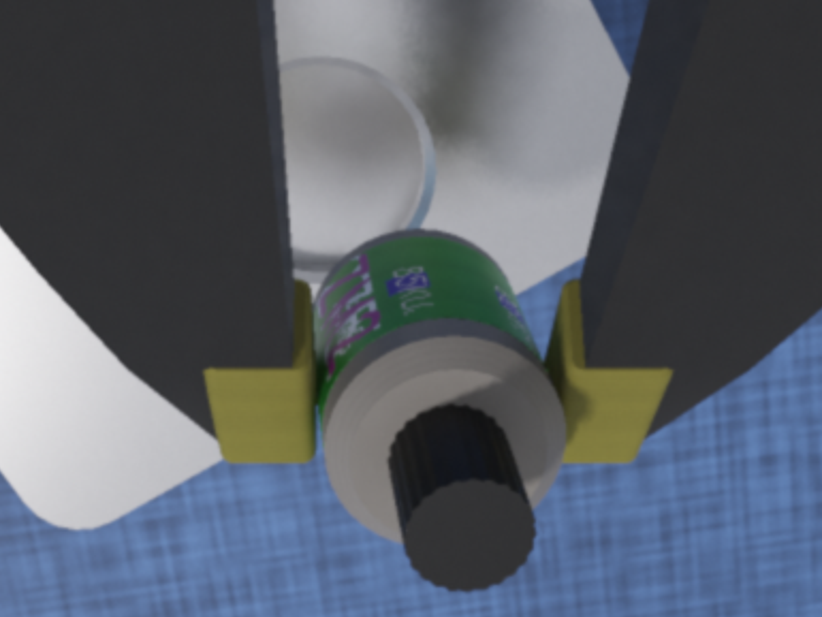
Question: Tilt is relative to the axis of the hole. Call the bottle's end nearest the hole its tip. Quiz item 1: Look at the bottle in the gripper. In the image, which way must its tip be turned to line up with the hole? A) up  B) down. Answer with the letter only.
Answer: B

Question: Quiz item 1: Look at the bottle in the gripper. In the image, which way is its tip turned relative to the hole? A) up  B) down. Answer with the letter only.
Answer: A

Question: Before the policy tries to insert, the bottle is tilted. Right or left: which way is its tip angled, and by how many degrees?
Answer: Left, 2 degrees

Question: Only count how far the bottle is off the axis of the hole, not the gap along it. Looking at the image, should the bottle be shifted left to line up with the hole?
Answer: Yes

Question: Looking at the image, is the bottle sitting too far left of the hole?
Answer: No

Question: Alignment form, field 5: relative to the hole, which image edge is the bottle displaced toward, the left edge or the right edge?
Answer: Right edge

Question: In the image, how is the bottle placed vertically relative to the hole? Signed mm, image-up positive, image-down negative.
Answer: -5.2 mm

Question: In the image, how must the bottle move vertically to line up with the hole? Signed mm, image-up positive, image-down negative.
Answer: +5.2 mm
